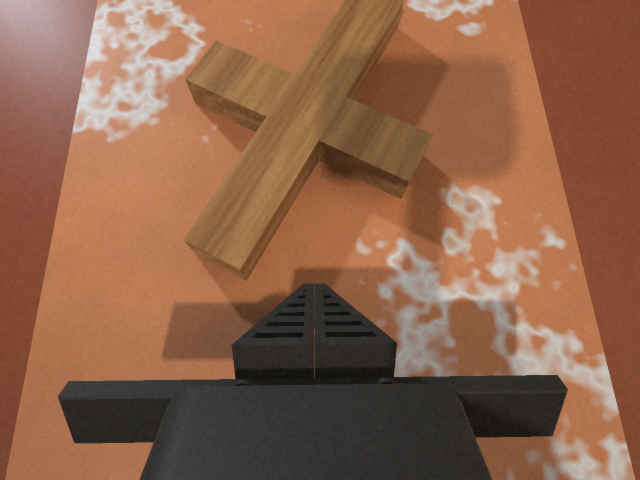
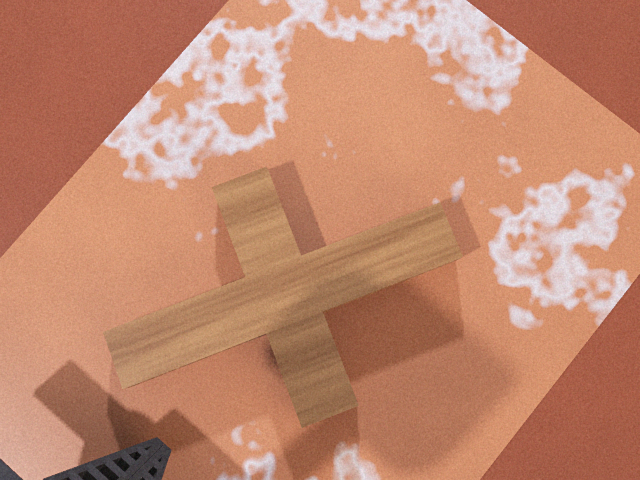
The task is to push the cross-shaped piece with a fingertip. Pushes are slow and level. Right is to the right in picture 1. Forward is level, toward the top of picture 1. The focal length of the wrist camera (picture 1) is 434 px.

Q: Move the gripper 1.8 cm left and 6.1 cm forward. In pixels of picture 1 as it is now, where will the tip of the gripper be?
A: (270, 151)

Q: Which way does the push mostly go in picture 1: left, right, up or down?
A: up

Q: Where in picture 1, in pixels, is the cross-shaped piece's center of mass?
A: (306, 118)

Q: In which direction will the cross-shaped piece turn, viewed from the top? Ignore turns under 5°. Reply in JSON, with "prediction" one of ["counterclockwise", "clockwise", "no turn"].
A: {"prediction": "clockwise"}

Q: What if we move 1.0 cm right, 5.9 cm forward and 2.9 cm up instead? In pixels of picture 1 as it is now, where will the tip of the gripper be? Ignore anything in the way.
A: (343, 110)

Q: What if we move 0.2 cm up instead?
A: (314, 301)

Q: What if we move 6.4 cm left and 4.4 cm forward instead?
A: (147, 188)

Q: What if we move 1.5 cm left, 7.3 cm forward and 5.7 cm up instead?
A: (263, 7)

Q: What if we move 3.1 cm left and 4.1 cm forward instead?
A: (232, 197)
